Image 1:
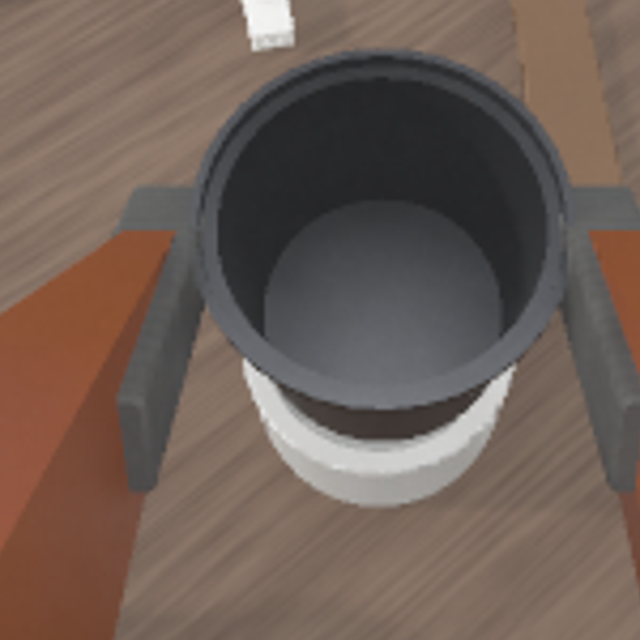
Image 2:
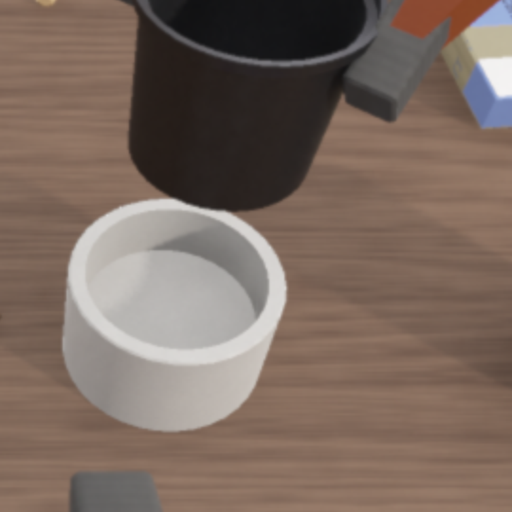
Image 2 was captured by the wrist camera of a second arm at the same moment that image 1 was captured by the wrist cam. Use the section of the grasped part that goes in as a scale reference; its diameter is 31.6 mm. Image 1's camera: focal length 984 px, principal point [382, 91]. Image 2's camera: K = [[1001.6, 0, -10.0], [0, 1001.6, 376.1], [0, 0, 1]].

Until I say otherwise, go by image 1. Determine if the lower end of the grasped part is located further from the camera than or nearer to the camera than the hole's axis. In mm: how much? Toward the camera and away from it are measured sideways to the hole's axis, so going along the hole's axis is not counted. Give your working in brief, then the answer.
Image 1: leading end at [382, 311], hole at [379, 330]
Image 2: leading end at [218, 148], hole at [176, 275]
Let g be the gap along the axis, d the offset away from image 1's camera, and s the offset to the right in image 1
s ≈ 0.5 mm
In image 1 it looks 2.4 mm out along the axis: 0.33 g + 0.95 d = 2.4
In image 2 it looks 23.1 mm out along the axis: 0.66 g - 0.69 d + 0.3 s = 23.1
Solving: g = 27.4 mm, d = -7.0 mm
Answer: nearer, 7.0 mm
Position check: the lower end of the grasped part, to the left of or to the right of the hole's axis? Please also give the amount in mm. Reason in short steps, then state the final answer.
Leading end at [382, 311], hole at [379, 330]
Gap along the axis ≈ 27.5 mm
Pushed straight in, it lands at [382, 376]
Its miss has a component of 3.3 px to the right
Scale that way ≈ 6.65 px/mm
Offset = 3.3 / 6.65 = 0.5 mm
Answer: right, 0.5 mm
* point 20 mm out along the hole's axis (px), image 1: [378, 281]
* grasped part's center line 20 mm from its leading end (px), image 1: [382, 252]
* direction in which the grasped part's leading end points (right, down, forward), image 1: [0.00, 0.51, 0.86]
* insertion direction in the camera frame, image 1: [0.00, 0.54, 0.84]
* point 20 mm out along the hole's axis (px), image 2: [192, 202]
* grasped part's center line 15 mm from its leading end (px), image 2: [236, 76]
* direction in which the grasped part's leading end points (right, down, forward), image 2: [-0.01, 0.59, 0.81]
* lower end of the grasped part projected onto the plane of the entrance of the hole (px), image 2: [193, 253]
